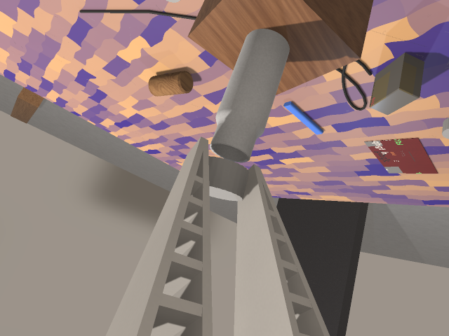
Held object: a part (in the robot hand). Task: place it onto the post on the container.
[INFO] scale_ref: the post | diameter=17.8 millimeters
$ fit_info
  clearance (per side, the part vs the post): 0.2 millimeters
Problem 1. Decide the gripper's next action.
Swing the part's tail end 5 degrees to the left, pivoting on its leading end. Move the part 1 mm to the right. Then push it straight on.
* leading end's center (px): [222, 166]
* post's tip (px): [229, 153]
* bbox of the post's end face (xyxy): [209, 143, 249, 162]
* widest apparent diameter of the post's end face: 42 px
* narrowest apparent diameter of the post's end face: 15 px
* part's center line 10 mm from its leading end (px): [216, 189]
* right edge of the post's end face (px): [249, 160]
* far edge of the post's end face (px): [227, 160]
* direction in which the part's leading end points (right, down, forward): [0.24, -0.93, 0.28]
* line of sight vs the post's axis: 70 degrees
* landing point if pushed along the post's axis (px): [226, 152]
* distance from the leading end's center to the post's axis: 1 mm
